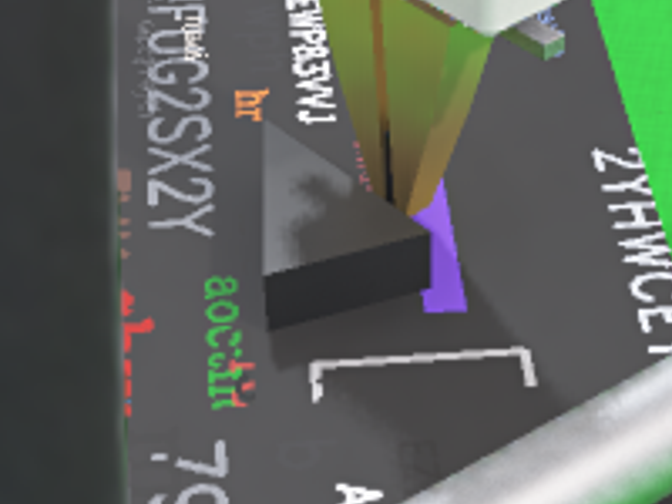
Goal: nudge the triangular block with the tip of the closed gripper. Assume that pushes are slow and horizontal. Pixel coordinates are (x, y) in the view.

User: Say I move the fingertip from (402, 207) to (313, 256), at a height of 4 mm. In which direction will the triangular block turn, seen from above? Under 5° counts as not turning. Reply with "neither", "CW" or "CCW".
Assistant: neither
